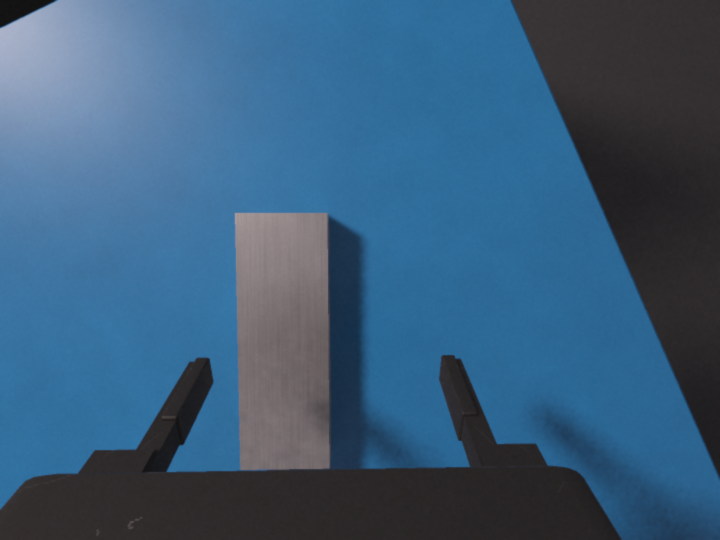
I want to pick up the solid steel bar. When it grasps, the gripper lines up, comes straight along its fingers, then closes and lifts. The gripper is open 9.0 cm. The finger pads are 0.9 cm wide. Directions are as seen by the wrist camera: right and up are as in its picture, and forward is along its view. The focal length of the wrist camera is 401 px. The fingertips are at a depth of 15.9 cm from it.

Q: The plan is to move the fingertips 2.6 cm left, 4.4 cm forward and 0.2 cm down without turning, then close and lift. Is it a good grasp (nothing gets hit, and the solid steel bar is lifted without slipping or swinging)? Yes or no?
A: Yes

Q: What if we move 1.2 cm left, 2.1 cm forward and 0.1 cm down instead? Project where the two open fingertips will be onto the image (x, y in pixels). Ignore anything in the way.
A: (202, 359) and (404, 357)
